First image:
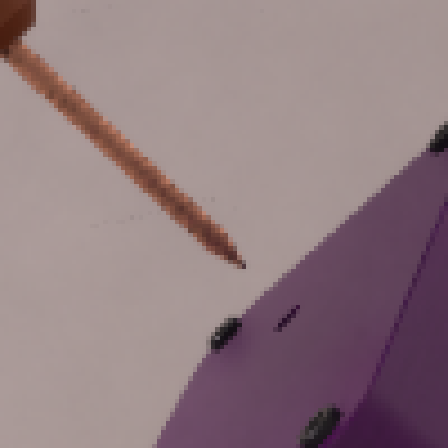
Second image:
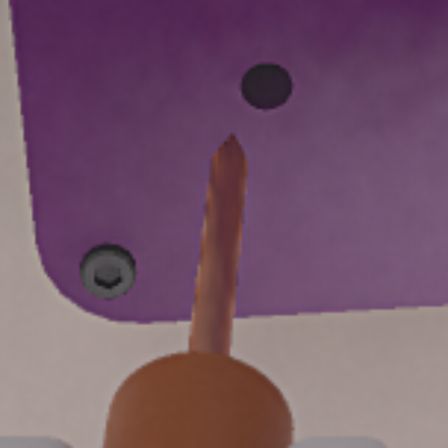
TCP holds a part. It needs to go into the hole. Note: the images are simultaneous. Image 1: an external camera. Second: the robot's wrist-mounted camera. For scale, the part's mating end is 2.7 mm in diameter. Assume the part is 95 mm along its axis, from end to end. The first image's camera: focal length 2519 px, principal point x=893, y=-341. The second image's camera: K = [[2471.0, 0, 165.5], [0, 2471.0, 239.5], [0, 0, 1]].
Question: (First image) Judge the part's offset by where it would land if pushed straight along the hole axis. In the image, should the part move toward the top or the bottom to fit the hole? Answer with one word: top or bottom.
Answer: bottom
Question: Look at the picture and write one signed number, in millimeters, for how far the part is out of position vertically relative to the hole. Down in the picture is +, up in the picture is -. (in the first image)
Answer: -1 mm
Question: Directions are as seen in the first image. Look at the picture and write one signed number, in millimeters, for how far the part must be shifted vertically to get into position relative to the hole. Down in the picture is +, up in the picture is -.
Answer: +1 mm
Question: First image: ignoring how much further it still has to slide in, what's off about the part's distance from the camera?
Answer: it's too far
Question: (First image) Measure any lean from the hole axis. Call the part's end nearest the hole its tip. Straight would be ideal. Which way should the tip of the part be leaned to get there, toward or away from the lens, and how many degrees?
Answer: Away from the lens, 4.7°
